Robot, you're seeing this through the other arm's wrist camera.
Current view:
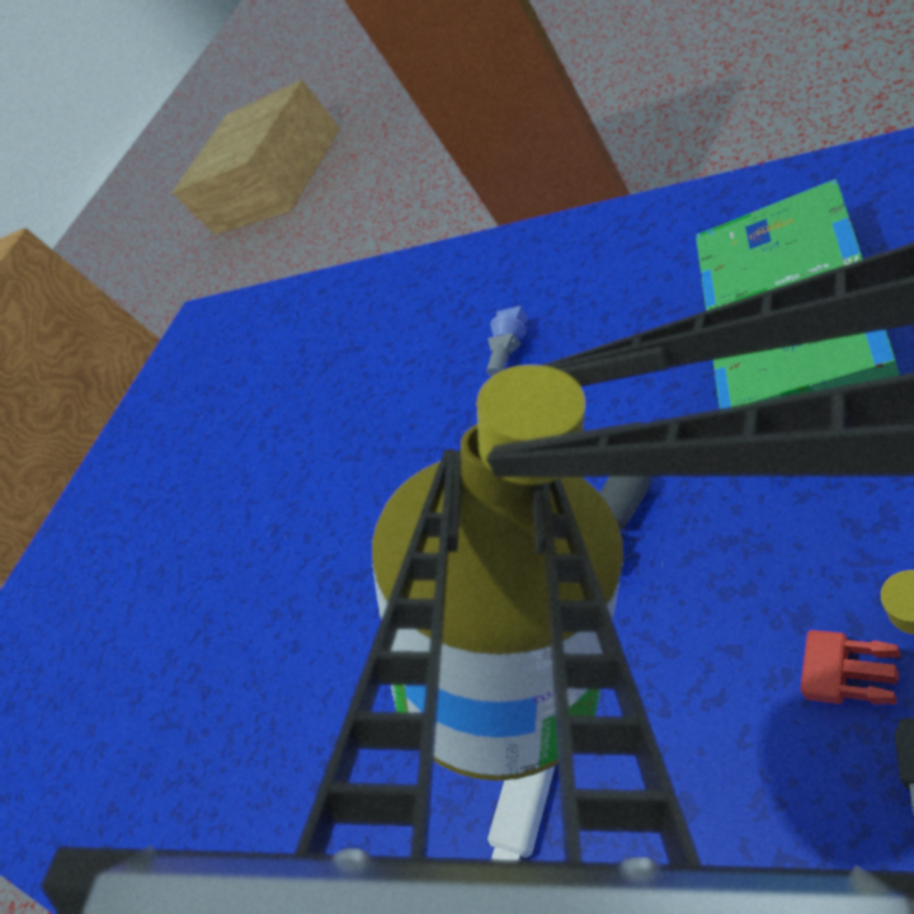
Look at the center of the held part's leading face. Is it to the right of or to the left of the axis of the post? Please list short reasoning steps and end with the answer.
Leading end at (530, 446), post at (497, 442)
Gap along the axis ≈ 2.1 mm
Pushed straight on, it lands at (529, 453)
Its miss has a component of 32.9 px right
Scale that way ≈ 4.5 px/mm
Offset = 32.9 / 4.5 = 7.3 mm
So: right
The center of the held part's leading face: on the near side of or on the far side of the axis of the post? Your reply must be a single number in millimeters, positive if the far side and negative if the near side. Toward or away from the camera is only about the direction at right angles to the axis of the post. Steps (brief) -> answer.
Leading end at (530, 446), post at (497, 442)
Gap along the axis ≈ 2.1 mm
Pushed straight on, it lands at (529, 453)
Its miss has a component of 10.4 px to the near side
Scale that way ≈ 3.02 px/mm
Offset = 10.4 / 3.02 = 3.4 mm
So: -3.4
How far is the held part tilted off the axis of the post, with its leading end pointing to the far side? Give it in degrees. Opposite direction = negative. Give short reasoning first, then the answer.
If it were straight, the held part would be seen about 48° from end-on
It's seen about 43° from end-on
Its rear end leans 48 - 43 = 5° to the near side, so its leading end points to the far side
So: +5
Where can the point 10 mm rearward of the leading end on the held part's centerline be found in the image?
(530, 414)
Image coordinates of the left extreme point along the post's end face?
(460, 441)
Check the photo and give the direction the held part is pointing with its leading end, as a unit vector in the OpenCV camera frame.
[0.06, 0.67, 0.74]
